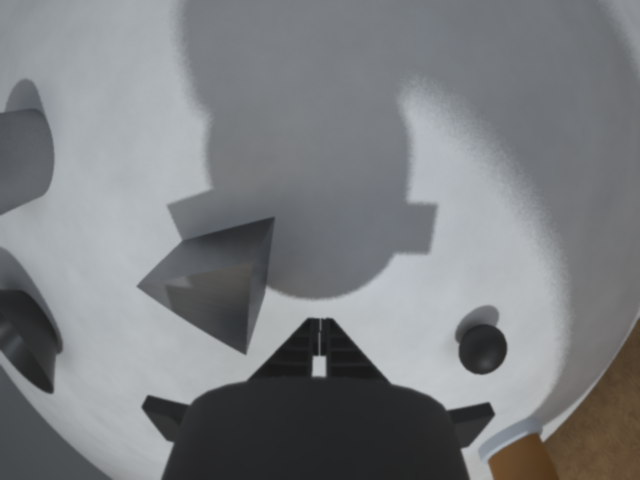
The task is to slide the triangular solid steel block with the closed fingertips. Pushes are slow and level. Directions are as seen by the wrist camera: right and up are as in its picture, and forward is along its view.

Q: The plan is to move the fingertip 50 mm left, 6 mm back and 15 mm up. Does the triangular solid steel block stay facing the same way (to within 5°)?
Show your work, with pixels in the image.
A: The push goes from [320, 324] to [203, 290].
In the image, it goes mostly left.
The center of mass is at [225, 275]. Projected to the push's height, it's at [221, 280].
The push's line passes below the center of mass.
Pushing left, below the center of mass, turns it clockwise.
Answer: No
